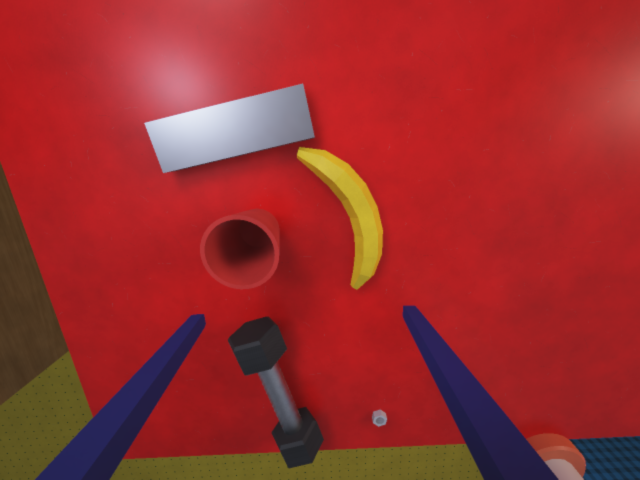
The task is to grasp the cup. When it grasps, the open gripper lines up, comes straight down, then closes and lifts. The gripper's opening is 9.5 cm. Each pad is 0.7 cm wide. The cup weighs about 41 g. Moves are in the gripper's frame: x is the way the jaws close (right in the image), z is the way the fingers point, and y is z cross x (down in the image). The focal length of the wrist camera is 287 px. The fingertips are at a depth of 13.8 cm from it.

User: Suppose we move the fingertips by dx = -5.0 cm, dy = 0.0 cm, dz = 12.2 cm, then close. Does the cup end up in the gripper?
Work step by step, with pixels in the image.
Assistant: Open fingertips: [200, 244] and [306, 240]
Their height above the table: 4.2 cm
Way in: clear.
The fingers overlap it by 3.2 cm from their tips.
Width at the pads: 6.0 cm
Once gripped, the pads press on it head-on.
Weight: about 41 g
Center of mass: [250, 239], 0.2 cm horizontally from the middle of where it's gripped
The pads can hold that.
Answer: Yes
